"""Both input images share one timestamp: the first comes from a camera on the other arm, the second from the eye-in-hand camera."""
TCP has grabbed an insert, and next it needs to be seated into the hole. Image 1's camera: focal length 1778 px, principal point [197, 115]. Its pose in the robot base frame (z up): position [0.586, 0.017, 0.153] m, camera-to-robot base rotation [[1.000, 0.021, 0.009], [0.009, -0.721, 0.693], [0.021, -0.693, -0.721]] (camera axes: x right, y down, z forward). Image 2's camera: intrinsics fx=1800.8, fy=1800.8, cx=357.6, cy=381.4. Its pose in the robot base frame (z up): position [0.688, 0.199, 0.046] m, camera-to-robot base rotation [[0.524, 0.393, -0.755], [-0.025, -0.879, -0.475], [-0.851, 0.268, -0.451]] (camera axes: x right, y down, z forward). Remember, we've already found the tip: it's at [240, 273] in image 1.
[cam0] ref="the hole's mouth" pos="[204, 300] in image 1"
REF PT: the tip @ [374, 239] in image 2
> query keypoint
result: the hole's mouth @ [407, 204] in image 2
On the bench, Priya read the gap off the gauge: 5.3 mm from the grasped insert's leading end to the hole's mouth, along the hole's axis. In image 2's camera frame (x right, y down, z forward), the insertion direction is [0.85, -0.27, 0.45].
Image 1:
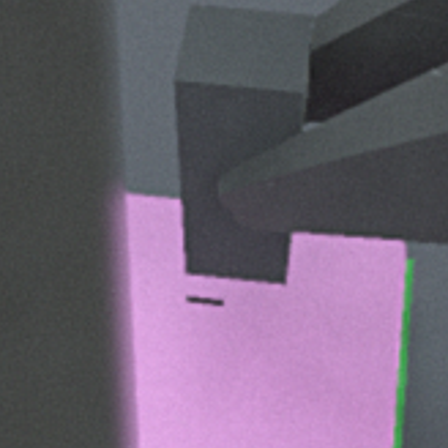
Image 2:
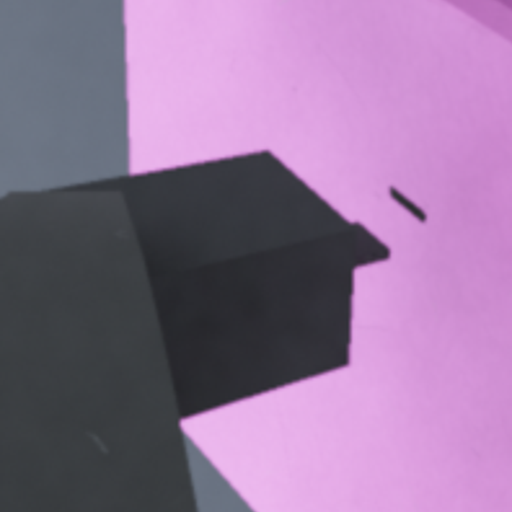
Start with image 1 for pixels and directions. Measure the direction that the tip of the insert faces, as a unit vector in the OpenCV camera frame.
[0.00, 0.70, 0.71]

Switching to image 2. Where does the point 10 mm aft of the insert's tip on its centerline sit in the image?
[241, 273]

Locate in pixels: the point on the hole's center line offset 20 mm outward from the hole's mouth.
[149, 273]

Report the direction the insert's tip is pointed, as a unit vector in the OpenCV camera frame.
[0.86, -0.25, 0.44]

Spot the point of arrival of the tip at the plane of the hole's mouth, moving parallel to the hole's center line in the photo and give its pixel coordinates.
[439, 221]

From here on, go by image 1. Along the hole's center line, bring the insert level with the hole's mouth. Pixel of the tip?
[238, 300]

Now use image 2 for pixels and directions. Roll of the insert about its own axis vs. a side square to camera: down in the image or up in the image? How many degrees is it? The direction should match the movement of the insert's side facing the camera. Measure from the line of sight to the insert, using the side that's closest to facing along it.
34° down

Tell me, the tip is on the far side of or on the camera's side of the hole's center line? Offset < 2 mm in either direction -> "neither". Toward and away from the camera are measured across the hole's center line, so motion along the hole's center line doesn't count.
Camera's side

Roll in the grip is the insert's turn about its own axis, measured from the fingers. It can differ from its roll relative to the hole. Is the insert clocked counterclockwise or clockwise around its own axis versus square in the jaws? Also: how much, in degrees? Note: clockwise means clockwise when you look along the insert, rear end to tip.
0°
